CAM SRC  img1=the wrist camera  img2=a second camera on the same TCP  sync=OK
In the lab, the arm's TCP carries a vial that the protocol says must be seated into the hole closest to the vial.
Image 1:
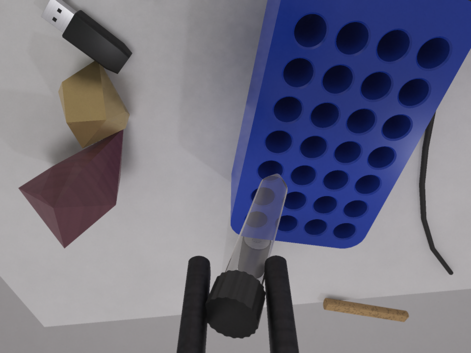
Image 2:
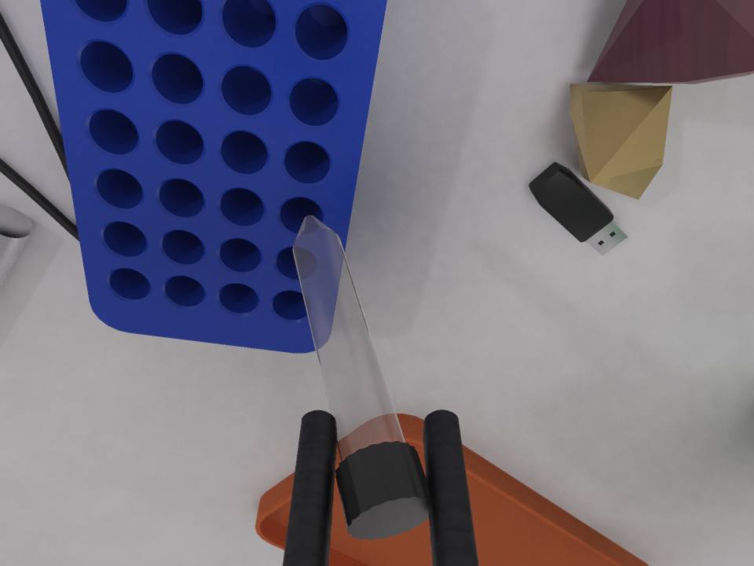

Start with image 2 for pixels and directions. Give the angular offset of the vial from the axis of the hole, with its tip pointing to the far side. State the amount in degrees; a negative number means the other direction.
-5
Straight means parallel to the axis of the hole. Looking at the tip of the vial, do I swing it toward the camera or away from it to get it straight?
Away
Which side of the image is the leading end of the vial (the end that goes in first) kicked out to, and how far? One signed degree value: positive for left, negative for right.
16°
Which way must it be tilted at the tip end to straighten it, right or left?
right
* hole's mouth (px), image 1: [278, 142]
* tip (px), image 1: [277, 176]
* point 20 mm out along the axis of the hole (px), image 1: [282, 167]
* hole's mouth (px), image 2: [307, 164]
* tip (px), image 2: [309, 219]
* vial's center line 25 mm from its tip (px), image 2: [329, 292]
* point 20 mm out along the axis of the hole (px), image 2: [299, 199]
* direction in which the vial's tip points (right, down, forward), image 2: [-0.25, -0.70, 0.67]
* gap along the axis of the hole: 2.8 cm
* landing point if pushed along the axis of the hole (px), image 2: [318, 167]
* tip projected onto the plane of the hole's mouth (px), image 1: [272, 141]
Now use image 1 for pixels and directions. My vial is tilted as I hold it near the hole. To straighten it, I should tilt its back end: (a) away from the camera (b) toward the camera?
a
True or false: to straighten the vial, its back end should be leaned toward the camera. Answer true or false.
false
